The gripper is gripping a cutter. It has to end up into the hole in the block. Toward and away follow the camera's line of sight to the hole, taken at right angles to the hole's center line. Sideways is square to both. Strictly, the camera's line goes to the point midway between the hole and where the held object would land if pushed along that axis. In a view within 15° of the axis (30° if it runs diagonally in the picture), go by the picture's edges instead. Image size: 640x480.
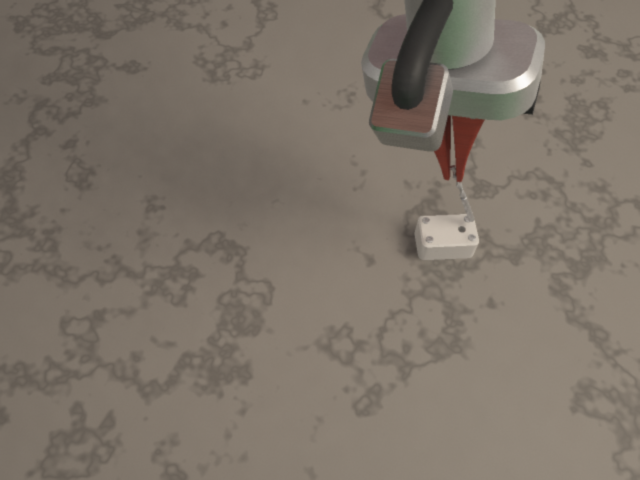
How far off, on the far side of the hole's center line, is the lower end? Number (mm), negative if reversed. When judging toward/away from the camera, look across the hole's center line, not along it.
6.2
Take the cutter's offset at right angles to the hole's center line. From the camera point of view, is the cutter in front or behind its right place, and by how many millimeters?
Behind, 6.2 mm
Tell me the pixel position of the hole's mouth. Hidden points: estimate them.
x=461, y=229
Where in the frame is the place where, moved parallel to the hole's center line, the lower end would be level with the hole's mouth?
x=469, y=224
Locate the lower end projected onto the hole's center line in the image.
x=463, y=224
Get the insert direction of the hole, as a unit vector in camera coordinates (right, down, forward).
[-0.02, 0.52, 0.85]
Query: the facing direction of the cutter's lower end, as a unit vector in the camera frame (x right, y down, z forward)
[0.38, 0.52, 0.76]
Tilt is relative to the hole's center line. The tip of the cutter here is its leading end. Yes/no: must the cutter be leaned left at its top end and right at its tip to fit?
no
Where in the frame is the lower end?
x=471, y=219
